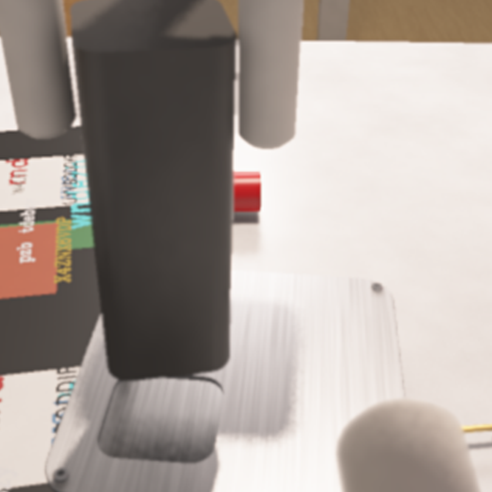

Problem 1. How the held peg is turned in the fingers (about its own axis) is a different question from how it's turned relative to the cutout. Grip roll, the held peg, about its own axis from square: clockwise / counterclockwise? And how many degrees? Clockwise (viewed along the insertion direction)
15.4 deg counterclockwise

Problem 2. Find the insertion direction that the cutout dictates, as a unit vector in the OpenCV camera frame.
[-0.01, 0.81, 0.59]

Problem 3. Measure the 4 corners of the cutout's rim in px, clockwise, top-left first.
(118, 370), (225, 377), (212, 465), (91, 456)

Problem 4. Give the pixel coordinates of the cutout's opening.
(162, 414)

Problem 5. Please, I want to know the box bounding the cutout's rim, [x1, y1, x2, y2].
[91, 370, 225, 465]

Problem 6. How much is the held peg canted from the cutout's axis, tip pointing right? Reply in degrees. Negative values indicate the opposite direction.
-0.9

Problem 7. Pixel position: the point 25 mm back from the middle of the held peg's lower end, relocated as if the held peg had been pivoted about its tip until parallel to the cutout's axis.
(160, 256)

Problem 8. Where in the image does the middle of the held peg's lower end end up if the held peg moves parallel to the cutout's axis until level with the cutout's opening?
(170, 410)

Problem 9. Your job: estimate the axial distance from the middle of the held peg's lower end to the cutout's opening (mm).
28.2

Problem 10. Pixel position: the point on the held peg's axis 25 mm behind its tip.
(161, 256)

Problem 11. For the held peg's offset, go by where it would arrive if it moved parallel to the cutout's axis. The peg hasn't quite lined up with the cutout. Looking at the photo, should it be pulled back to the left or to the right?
It should be pulled back to the left.

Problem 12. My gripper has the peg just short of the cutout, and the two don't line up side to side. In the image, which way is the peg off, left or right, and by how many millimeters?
Right, 2.3 mm

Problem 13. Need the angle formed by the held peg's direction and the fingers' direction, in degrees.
1.0

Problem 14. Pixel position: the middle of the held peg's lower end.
(165, 335)

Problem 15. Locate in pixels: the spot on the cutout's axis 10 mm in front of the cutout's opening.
(160, 389)

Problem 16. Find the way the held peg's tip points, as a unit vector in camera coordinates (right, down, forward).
[-0.03, 0.81, 0.59]

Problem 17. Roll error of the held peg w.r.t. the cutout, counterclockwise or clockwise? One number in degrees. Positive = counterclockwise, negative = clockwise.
15.4
